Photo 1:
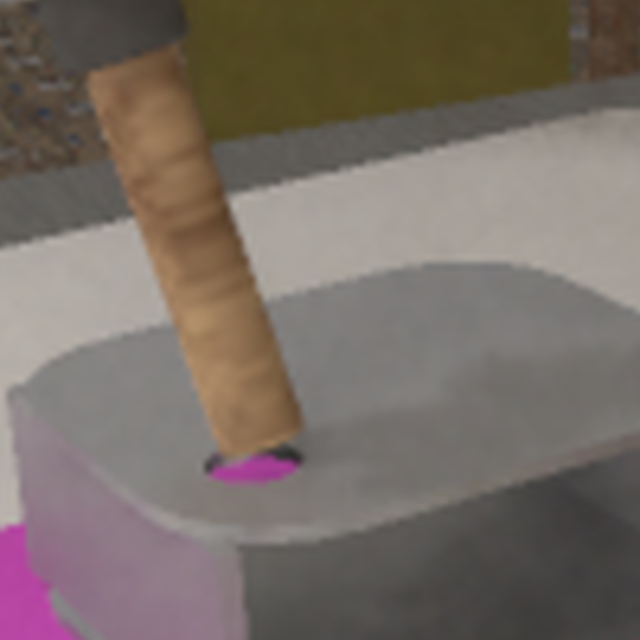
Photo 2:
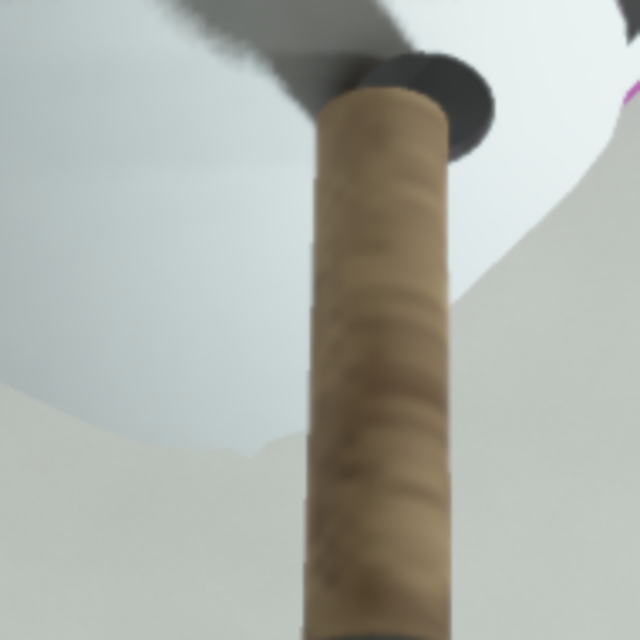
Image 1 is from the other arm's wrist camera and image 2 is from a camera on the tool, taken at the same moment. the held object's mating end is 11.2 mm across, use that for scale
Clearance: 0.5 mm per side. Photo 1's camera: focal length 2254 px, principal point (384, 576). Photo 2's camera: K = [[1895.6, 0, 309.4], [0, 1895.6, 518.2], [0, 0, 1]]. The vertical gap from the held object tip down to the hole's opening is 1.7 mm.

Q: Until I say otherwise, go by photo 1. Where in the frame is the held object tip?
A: (262, 438)
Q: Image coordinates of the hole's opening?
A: (253, 462)
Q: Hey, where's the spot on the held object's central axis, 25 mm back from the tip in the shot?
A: (194, 246)
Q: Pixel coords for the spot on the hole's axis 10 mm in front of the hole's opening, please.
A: (247, 386)
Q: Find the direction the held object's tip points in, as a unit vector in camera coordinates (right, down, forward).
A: [0.31, 0.89, 0.33]
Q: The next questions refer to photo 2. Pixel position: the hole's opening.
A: (423, 111)
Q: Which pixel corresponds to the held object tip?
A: (381, 127)
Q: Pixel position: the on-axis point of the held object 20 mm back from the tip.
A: (379, 333)
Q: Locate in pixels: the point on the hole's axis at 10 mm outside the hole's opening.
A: (424, 187)
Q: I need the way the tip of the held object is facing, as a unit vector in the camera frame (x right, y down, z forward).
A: [0.02, -0.91, 0.41]
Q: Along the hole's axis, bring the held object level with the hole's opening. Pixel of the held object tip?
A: (381, 115)
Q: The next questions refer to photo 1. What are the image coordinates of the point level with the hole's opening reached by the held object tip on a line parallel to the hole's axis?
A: (263, 451)
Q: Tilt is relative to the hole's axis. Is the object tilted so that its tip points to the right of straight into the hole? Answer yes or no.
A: yes
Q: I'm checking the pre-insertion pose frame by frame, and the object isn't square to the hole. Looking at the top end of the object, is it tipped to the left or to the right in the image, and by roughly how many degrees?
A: To the left, about 14°
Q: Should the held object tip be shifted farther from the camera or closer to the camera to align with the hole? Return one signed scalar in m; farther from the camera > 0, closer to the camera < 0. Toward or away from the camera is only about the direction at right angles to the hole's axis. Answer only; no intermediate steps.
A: -0.0033
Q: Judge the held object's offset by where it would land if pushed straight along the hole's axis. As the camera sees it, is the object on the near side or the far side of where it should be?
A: the far side
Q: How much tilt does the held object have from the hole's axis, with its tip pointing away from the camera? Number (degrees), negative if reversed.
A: -8
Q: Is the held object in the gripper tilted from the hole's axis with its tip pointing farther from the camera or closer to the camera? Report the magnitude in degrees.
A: 8 deg closer
